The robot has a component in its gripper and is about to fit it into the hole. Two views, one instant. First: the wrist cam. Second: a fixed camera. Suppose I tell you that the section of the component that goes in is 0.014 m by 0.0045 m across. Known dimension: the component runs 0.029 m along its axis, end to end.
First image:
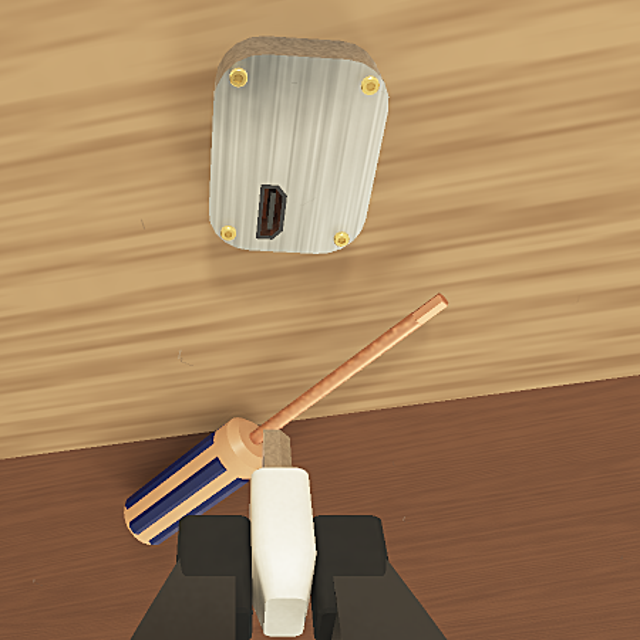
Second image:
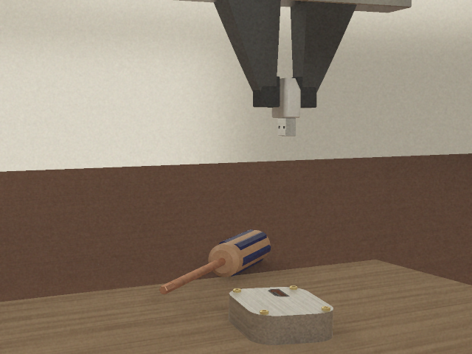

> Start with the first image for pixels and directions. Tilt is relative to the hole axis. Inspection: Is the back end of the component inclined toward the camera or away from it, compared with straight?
The back end is inclined 2° away from the camera.
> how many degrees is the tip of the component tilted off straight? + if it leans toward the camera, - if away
+2°
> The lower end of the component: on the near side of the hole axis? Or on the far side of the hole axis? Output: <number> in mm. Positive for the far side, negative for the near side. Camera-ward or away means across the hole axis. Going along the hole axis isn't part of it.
1.0
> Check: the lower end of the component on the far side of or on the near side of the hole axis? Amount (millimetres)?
Far side, 1.0 mm
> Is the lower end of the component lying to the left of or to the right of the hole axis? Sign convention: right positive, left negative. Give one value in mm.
-2.4
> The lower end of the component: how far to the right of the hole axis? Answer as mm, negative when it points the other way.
-2.4
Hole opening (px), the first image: (271, 212)
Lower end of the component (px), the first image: (275, 454)
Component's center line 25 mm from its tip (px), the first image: (283, 594)
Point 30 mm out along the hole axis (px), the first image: (276, 280)
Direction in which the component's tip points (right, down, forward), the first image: [0.00, -0.64, 0.77]
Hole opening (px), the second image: (277, 292)
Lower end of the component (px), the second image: (285, 135)
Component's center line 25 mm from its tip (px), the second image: (286, 85)
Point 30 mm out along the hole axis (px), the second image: (279, 234)
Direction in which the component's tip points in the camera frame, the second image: [0.00, 1.00, 0.07]
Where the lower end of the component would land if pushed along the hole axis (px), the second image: (281, 292)
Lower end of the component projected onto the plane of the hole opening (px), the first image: (262, 216)
